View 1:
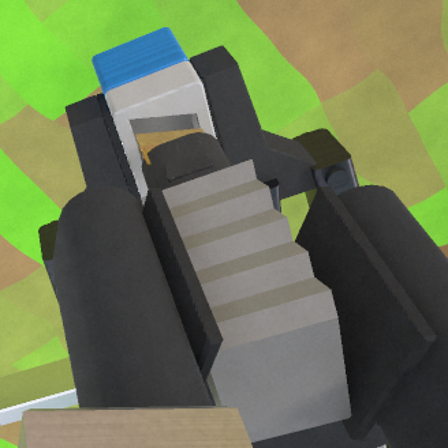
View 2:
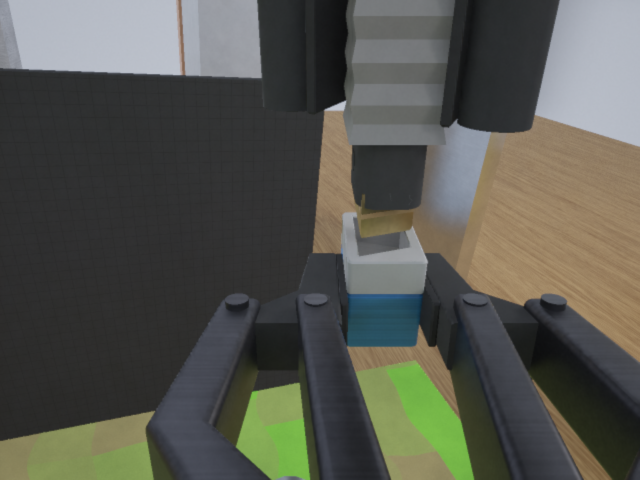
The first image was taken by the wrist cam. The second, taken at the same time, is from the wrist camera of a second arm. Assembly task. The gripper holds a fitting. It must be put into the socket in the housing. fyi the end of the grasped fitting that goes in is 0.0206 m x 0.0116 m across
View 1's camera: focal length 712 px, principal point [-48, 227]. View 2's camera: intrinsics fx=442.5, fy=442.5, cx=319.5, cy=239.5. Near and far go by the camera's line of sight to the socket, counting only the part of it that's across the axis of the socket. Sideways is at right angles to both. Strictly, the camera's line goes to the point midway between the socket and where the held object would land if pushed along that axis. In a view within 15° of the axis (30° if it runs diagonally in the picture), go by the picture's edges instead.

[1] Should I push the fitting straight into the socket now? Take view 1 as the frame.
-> Yes. It's lined up and straight, so push it straight in.
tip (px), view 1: [177, 161]
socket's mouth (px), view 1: [172, 150]
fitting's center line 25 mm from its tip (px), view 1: [218, 249]
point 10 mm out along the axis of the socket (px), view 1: [186, 180]
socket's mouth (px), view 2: [380, 234]
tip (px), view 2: [381, 219]
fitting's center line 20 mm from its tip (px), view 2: [387, 133]
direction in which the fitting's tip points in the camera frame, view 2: [0.00, 0.89, 0.46]
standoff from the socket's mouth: 4.0 mm
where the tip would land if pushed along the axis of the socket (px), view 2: [380, 234]
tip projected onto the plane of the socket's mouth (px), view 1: [172, 150]
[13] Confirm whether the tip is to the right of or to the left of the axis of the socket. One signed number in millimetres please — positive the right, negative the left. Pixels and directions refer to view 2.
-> 0.0
